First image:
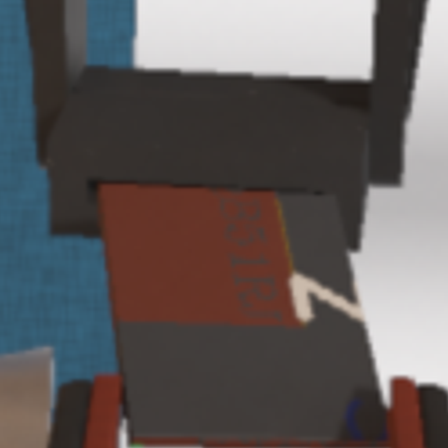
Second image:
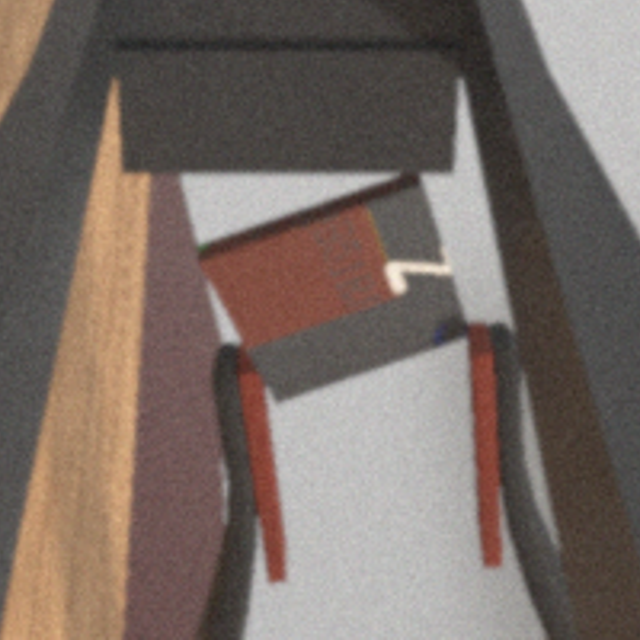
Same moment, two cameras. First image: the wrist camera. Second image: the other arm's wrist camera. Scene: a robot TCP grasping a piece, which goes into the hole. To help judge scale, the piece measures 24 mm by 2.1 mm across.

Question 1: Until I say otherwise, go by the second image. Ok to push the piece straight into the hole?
No. Tilt the piece's back end 14° left and 20° closer to the camera, pivoting on its leading end. Twist it 11° counterclockwise, as seen from its back end. Move the piece 0.0021 m left and 0.0032 m farther from the camera. Then slide it straight in.
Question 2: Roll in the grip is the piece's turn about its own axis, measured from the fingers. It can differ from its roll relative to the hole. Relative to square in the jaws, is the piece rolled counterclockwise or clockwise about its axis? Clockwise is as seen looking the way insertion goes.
Clockwise
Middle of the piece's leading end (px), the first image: (217, 195)
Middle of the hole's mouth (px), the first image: (204, 197)
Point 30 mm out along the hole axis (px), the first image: (162, 334)
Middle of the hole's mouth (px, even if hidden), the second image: (287, 142)
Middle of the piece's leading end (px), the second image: (308, 214)
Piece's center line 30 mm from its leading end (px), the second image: (368, 354)
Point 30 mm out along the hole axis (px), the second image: (287, 372)
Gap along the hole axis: 0.0065 m
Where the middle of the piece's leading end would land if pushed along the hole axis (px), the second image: (309, 161)
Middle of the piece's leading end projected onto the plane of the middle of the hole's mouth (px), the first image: (224, 169)
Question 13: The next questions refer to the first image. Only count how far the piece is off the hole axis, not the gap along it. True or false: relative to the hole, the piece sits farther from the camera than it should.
False
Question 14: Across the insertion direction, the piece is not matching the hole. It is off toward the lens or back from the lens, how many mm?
Toward the lens, 3.7 mm.
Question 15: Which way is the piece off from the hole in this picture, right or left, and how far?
Right, 1.2 mm
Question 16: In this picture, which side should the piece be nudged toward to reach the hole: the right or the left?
It should be nudged toward the left.
